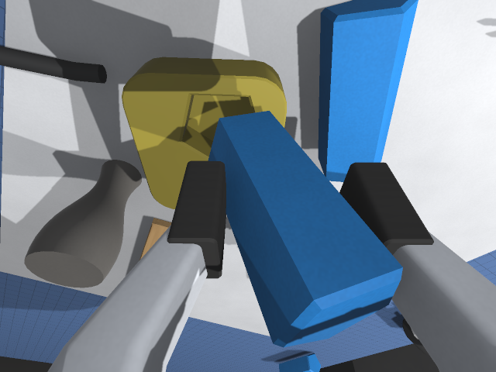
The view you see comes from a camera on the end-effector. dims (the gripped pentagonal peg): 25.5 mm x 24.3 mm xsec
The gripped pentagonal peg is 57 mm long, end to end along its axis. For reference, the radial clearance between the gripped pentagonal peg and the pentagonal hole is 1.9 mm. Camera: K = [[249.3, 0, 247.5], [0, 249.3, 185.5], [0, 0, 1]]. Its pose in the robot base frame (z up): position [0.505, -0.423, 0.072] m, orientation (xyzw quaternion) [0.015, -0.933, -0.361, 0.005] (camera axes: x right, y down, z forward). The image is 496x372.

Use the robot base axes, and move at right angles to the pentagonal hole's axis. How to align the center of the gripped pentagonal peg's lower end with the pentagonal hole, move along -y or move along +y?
+y

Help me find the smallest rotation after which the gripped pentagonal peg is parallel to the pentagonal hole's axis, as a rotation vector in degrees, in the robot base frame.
[1, 19, 0]

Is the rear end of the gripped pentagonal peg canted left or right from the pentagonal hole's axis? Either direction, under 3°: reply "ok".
right

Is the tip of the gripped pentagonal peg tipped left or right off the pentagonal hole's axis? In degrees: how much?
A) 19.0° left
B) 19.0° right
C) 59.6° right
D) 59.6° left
A

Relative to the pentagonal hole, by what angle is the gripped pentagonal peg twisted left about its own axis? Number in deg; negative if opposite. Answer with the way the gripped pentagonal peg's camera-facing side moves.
1.2

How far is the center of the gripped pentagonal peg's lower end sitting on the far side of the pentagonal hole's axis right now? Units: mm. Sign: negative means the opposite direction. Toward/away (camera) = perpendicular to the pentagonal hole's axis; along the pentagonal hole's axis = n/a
-1.7

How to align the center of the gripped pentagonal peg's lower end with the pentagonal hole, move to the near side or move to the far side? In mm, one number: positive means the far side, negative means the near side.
1.7

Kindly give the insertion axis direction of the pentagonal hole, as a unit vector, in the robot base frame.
[0.00, 0.00, -1.00]

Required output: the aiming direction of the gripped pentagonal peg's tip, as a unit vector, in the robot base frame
[0.33, -0.01, -0.95]

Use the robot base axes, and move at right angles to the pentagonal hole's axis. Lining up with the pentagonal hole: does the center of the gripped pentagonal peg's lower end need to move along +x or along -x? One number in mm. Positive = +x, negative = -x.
8.1

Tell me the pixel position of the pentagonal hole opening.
(221, 131)

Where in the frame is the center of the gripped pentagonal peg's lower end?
(243, 142)

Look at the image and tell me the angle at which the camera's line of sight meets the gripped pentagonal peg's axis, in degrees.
37.7

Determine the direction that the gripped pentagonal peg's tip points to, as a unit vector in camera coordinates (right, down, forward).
[-0.32, -0.65, 0.68]

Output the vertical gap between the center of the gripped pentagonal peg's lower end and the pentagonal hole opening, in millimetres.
8.3

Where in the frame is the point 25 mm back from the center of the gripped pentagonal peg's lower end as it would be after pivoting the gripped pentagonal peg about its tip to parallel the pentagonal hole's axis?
(242, 195)

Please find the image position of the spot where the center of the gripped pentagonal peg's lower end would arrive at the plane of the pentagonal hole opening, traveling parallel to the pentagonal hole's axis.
(243, 130)
